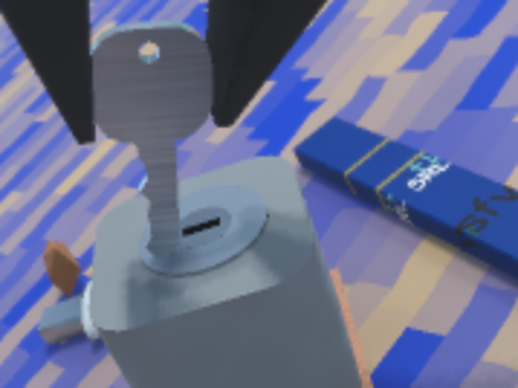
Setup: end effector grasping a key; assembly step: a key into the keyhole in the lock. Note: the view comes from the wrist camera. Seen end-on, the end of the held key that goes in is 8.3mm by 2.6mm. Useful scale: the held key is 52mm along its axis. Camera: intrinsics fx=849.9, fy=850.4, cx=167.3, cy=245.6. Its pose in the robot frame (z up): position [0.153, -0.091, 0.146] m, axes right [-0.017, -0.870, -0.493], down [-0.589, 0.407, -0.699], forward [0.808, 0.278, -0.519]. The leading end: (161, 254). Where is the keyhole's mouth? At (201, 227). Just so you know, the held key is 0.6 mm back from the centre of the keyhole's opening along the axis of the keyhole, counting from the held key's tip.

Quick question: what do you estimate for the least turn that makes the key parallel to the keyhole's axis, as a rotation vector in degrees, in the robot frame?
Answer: [-18, -1, 0]
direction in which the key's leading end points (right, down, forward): [0.05, 0.81, 0.58]
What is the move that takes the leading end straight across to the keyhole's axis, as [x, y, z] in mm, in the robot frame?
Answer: [6.3, -9.3, -1.4]
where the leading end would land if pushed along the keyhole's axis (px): (162, 256)
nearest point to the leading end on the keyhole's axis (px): (200, 225)
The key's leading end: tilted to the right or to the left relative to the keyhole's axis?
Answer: left
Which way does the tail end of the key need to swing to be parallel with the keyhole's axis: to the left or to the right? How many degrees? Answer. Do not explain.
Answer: left, 18 degrees
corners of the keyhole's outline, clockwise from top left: (182, 229), (219, 217), (220, 225), (183, 237)
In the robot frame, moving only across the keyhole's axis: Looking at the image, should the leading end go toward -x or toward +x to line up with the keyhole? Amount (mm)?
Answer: +x, 6.3 mm
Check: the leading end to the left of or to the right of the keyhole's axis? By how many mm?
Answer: left, 10.5 mm
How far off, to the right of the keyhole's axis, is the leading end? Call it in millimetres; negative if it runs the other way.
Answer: -10.5
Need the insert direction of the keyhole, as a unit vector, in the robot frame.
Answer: [0.00, 0.15, -0.99]
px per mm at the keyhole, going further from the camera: 2.5
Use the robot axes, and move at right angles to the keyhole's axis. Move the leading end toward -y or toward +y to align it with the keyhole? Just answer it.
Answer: -y
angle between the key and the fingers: 29 degrees
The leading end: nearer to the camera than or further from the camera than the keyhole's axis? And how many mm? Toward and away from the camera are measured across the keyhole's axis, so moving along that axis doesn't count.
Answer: nearer, 4.1 mm
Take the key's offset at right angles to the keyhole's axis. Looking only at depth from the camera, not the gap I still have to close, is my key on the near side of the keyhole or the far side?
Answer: It's on the near side.
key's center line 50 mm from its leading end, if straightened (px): (64, 54)
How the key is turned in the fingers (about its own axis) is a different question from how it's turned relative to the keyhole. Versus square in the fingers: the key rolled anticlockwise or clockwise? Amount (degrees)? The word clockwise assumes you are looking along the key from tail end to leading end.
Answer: Can't tell exactly from this view: probably between 31 degrees clockwise and 2 degrees anticlockwise. A closer look or another angle would help.
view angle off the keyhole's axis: 57 degrees
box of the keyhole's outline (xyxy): [182, 217, 220, 237]
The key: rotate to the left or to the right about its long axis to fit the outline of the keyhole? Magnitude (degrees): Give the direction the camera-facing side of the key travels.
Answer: Unclear from this view: probably between 29 degrees left and 4 degrees right. I'd look again from closer, or from another side.
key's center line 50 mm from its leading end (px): (147, 36)
